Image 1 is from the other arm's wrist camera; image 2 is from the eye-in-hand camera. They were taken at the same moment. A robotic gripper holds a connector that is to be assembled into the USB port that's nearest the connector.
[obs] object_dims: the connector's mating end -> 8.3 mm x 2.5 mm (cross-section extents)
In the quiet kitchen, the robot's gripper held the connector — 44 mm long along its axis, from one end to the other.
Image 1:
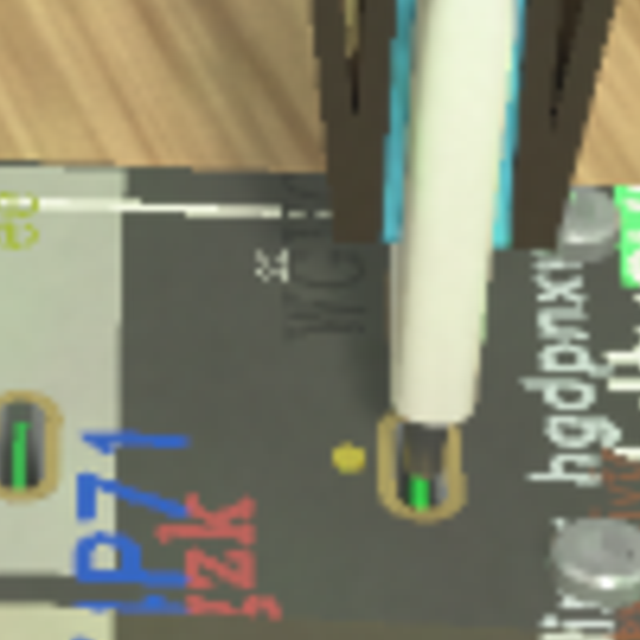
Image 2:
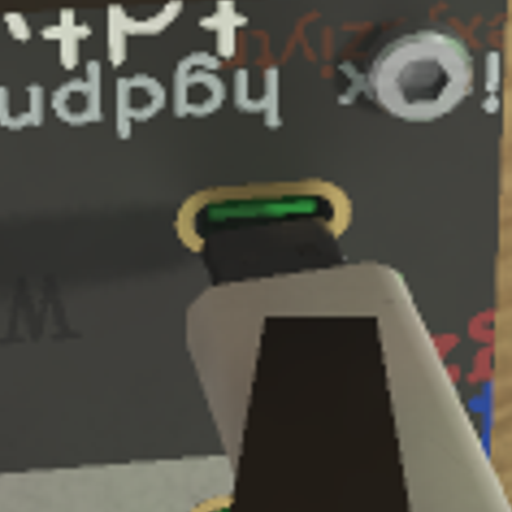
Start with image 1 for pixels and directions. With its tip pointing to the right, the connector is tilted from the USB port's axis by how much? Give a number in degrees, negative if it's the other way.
-1

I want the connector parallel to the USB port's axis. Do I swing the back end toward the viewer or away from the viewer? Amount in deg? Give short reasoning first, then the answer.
If it were straight, the connector would be seen about 52° from end-on
It's seen about 45° from end-on
Its back end leans 52 - 45 = 7° toward the viewer, so its tip points away from the viewer
Answer: away, 7°
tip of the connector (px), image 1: (422, 433)
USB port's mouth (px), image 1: (419, 464)
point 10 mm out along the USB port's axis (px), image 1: (429, 334)
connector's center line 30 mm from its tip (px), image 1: (458, 65)
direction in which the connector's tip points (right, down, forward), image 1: [0.01, 0.79, 0.61]
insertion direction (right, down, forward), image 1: [0.01, 0.86, 0.51]
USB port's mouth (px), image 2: (263, 217)
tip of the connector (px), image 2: (265, 239)
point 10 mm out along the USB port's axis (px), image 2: (283, 315)
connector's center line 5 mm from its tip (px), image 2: (284, 286)
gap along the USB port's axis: 2.3 mm
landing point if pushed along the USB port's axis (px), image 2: (260, 217)
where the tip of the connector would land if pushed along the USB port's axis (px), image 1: (419, 462)
